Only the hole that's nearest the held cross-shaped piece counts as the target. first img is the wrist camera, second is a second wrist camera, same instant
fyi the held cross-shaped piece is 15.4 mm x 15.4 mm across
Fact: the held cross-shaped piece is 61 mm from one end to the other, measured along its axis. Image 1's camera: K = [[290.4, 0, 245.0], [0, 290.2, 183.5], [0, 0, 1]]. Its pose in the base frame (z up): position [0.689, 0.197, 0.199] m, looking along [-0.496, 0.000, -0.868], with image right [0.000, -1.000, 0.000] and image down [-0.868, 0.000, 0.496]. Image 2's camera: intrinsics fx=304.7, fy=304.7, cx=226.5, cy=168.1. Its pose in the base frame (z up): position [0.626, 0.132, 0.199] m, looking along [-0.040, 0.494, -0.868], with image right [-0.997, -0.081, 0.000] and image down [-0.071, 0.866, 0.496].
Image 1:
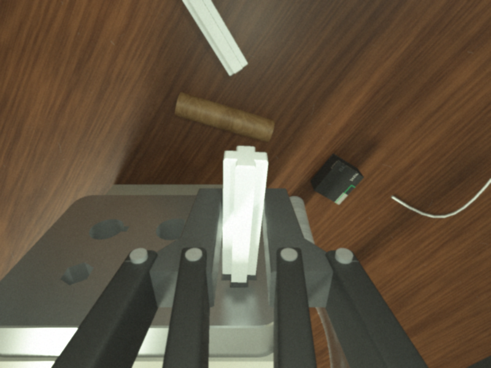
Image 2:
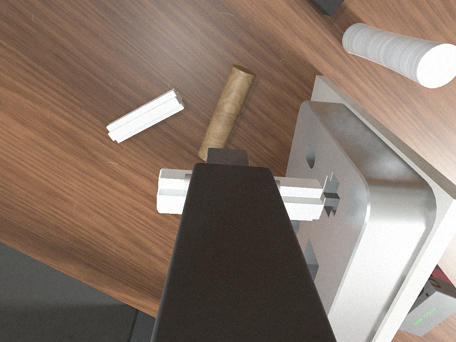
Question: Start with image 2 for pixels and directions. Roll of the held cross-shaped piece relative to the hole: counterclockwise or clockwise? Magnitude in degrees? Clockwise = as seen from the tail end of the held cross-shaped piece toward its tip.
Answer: 0°
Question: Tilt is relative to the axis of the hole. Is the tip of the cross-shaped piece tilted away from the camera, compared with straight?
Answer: Yes
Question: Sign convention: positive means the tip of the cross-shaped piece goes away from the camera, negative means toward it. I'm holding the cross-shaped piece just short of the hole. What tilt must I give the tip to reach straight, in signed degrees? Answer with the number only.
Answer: -6
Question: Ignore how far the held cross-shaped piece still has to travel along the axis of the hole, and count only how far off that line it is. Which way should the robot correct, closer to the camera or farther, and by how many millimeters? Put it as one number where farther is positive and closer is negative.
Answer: +3.6 mm
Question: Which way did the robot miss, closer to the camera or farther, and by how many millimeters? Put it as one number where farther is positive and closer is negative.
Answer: -3.6 mm
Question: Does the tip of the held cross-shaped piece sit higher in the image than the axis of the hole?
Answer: No
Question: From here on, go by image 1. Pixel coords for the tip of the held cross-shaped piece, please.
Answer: (239, 269)
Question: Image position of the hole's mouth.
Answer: (239, 273)
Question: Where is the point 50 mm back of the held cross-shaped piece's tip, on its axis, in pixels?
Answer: (244, 182)
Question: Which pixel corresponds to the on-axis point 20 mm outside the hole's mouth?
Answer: (238, 242)
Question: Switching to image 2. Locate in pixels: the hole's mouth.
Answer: (330, 195)
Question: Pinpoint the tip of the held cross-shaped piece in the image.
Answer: (315, 200)
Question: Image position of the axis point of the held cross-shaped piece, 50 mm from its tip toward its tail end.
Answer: (189, 192)
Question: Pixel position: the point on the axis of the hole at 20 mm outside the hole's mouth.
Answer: (282, 192)
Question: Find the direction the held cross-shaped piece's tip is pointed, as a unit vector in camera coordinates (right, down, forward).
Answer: [0.99, 0.07, 0.14]
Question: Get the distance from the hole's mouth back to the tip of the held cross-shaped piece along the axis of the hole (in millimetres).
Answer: 7.2 mm
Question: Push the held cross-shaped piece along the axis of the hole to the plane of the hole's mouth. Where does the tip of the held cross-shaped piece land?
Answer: (333, 201)
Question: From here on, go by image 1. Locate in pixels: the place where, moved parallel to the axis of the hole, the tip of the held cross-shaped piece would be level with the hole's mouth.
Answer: (239, 280)
